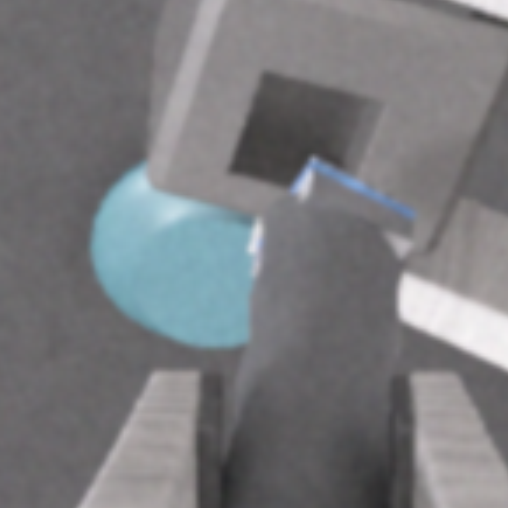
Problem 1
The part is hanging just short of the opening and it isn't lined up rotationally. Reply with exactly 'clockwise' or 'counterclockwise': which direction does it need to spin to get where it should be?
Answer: counterclockwise
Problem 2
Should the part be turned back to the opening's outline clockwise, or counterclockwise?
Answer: counterclockwise
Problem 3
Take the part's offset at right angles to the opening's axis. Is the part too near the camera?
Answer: No
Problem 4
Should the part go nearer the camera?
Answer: Yes
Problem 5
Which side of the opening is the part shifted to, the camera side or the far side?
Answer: The far side, 3 mm.
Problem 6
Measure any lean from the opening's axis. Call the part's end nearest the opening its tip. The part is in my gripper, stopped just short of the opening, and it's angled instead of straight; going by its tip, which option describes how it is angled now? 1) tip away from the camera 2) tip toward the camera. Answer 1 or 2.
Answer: 1
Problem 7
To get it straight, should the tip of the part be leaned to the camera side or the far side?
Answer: Lean it 2° to the camera side.
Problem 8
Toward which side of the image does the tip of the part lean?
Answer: Right
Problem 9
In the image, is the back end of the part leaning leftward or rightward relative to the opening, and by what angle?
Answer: Leftward, 5°
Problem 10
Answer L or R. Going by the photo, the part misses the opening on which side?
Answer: R
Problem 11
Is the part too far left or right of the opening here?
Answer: right
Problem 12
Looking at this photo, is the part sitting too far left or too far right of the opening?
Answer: It's sitting too far right.
